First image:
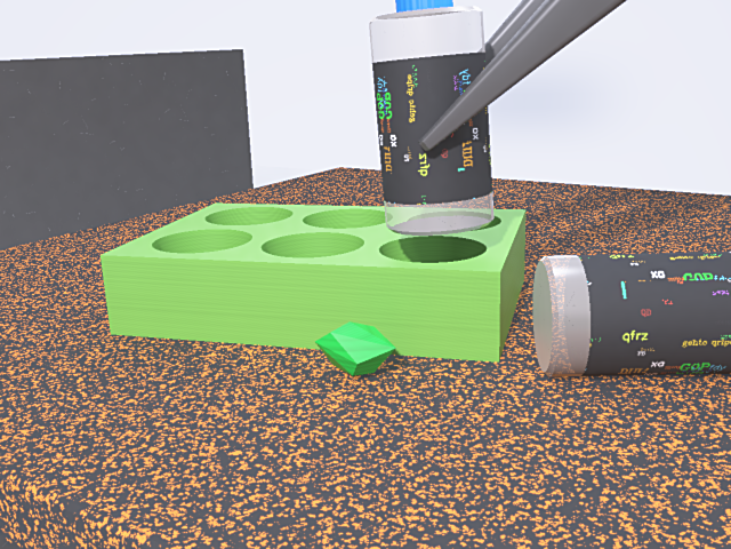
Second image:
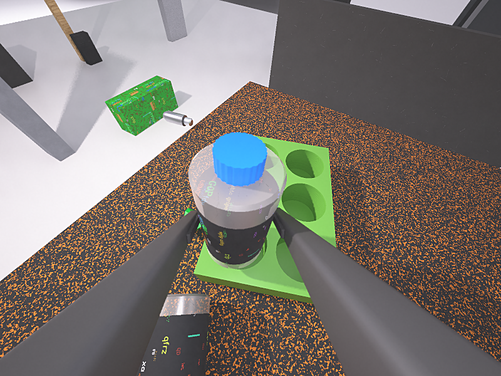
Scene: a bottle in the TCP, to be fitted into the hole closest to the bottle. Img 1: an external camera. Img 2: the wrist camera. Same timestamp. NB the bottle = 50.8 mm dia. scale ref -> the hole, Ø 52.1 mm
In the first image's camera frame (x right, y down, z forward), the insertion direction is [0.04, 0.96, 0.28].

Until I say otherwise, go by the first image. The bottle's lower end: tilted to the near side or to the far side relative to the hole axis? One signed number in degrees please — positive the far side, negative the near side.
-2.3
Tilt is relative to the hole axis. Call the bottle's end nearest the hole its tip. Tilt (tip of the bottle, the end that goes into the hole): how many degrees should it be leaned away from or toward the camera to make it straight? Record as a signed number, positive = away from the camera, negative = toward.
2.3°
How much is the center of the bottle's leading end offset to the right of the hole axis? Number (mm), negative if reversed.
+3.6
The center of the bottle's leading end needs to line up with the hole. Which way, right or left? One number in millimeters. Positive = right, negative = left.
-3.6
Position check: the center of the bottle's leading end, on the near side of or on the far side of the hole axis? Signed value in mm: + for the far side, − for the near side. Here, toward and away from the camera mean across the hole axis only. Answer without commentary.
-5.7
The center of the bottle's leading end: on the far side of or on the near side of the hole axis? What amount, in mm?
near side, 5.7 mm
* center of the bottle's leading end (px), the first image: [439, 225]
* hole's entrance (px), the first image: [432, 248]
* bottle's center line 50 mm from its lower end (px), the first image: [432, 117]
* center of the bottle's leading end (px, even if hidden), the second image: [234, 240]
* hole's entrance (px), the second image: [241, 241]
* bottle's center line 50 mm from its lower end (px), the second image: [236, 213]
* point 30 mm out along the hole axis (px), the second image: [241, 230]
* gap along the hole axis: 12.8 mm
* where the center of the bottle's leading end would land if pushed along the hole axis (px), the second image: [235, 245]
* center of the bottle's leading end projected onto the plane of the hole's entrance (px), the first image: [440, 251]
